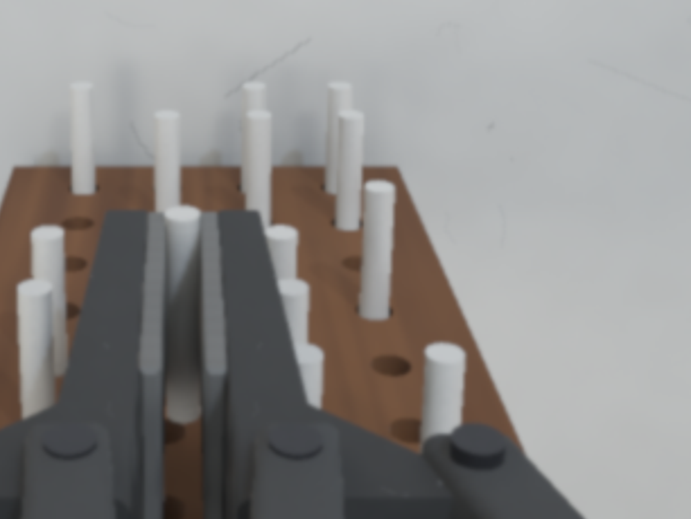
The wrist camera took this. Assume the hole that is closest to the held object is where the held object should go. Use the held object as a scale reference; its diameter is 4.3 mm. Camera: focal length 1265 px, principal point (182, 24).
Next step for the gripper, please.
Shift the held object 3 mm left and 2 mm away from the camera. Then guide it straight in.

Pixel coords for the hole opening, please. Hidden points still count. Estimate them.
(163, 431)

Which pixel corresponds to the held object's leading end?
(183, 413)

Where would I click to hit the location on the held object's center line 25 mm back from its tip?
(182, 231)

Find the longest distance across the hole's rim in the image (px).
45 px

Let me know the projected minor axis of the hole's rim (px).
26 px

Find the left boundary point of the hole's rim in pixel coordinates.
(141, 431)

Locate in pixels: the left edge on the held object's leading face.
(166, 413)

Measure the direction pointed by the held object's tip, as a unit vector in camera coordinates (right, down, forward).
[0.00, 0.97, 0.26]

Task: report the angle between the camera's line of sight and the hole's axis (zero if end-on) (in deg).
57 degrees

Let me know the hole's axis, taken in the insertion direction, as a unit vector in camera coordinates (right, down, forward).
[0.00, 0.96, 0.27]

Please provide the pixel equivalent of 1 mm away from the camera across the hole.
4.5

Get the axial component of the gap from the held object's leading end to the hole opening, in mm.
4 mm

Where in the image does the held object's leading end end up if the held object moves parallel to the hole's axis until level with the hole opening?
(183, 441)

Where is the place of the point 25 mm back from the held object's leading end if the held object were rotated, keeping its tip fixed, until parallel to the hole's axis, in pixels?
(183, 232)
